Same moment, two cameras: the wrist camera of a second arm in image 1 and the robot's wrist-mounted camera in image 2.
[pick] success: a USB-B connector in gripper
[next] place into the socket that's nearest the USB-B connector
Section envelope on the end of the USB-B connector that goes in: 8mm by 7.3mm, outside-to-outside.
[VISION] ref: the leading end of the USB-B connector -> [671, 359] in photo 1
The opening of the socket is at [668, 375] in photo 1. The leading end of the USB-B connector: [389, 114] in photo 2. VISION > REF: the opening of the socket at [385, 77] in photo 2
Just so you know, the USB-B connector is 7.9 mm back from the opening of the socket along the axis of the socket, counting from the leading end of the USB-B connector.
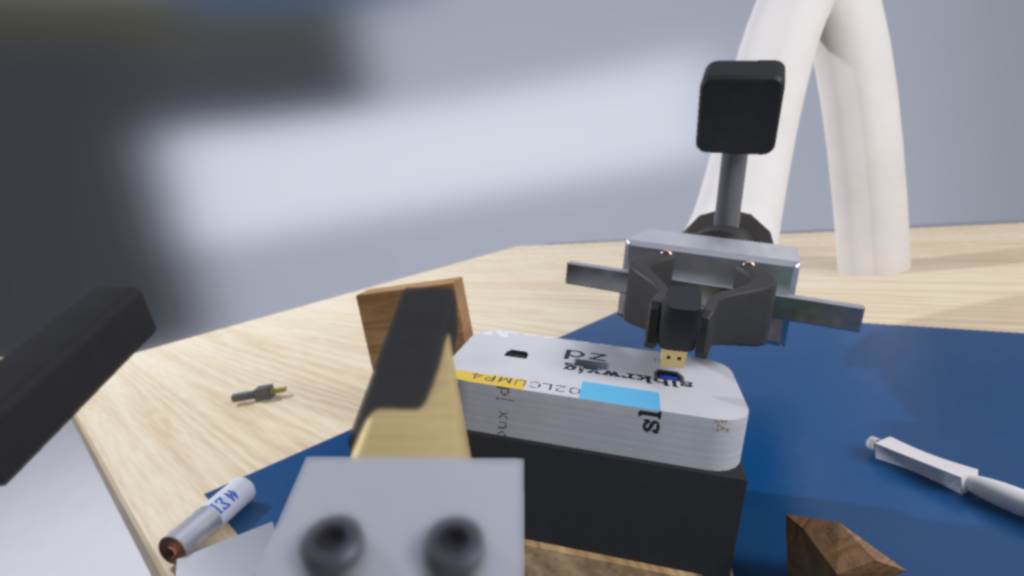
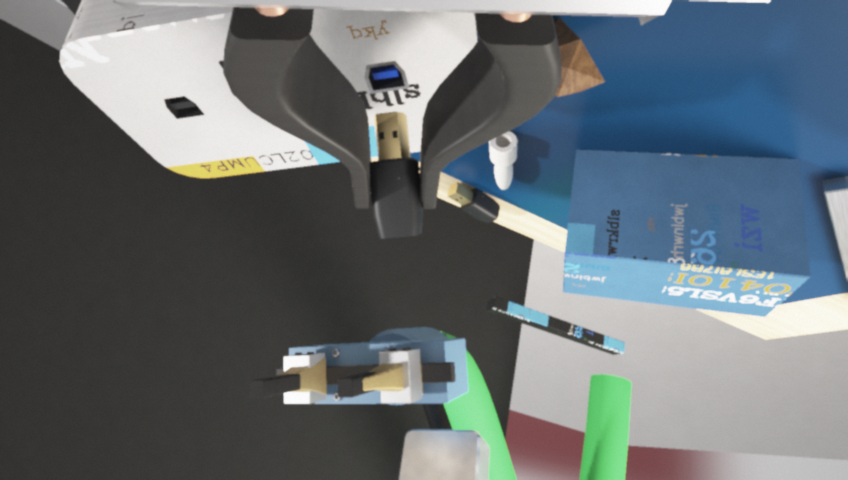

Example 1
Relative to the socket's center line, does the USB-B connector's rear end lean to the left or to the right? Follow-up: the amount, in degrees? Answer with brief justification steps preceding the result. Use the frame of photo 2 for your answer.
Tip at [389, 114]
30 mm back along its center line: [400, 228]
If it were straight, that would be at [388, 214]
The difference has a component of 12.8 px to the right
At about 4.01 px/mm, that's 12.8 / 4.01 = 3.2 mm
Its rear end leans asin(3.2 / 30) = 6° that way, so its tip points to the left
So: right, 6°
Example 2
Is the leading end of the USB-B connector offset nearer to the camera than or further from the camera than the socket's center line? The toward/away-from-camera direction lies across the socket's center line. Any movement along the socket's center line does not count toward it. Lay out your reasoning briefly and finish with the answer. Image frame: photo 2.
Photo 2: tip at [389, 114], socket at [385, 77]
Photo 1: tip at [671, 359], socket at [668, 375]
Let g be the gap along the axis, d the offset away from photo 2's camera, and s the offset to the right in photo 2
s ≈ 1.1 mm
In photo 2 it looks 9.2 mm out along the axis: 0.71 g + 0.71 d = 9.2
In photo 1 it looks 5.6 mm out along the axis: 0.94 g - 0.34 d - 0.05 s = 5.6
Solving: g = 7.9 mm, d = 5.1 mm
So: further
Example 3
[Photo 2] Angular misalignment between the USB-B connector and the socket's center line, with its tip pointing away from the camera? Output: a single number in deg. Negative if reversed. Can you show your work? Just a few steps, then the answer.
If it were straight, the USB-B connector would be seen about 49° from end-on
It's seen about 81° from end-on
Its rear end leans 81 - 49 = 32° further from the camera, so its tip points nearer to the camera
So: -32
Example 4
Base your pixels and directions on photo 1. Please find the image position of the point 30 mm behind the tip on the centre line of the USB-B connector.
[683, 301]
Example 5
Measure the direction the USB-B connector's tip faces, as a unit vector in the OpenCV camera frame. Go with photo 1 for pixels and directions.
[0.07, 0.71, 0.70]
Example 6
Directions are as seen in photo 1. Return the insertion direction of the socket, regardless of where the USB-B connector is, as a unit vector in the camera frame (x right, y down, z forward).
[-0.07, 0.97, 0.23]
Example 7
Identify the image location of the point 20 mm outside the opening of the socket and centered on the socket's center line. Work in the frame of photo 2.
[384, 139]
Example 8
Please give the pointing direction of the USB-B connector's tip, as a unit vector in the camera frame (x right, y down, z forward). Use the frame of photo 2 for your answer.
[-0.09, -0.99, -0.08]
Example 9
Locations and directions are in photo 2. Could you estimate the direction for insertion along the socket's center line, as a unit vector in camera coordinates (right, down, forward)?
[-0.03, -0.89, 0.46]
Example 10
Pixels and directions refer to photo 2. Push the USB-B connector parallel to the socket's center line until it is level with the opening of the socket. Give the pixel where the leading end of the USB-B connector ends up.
[389, 91]
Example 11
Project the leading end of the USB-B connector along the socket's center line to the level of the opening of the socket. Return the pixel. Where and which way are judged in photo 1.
[668, 380]
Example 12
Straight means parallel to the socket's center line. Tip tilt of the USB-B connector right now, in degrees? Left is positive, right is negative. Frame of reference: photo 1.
+2°
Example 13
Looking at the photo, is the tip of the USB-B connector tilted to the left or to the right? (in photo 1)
To the left.
